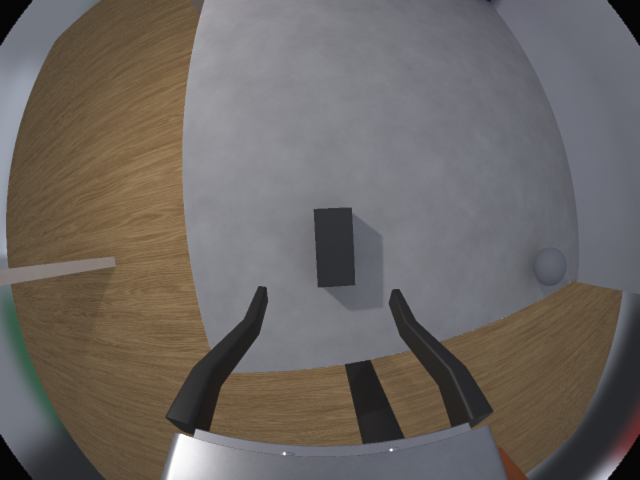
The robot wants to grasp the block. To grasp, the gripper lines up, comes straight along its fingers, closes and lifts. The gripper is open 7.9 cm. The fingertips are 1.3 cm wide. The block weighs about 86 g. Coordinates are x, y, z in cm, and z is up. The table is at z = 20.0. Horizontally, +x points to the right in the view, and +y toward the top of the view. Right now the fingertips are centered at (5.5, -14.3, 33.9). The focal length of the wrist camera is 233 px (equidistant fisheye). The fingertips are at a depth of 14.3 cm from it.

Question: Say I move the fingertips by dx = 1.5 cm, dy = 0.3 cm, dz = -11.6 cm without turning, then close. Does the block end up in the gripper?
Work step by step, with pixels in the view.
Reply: Open fingertips: (301, 266) and (371, 267)
Their height above the table: 2.4 cm
Way in: clear.
The fingers overlap it by 0.5 cm from their tips.
Width at the pads: 4.3 cm
Once gripped, the pads press on it about 10° from head-on.
Weight: about 86 g
Center of mass: (333, 247)
The pads can hold that.
Answer: Yes
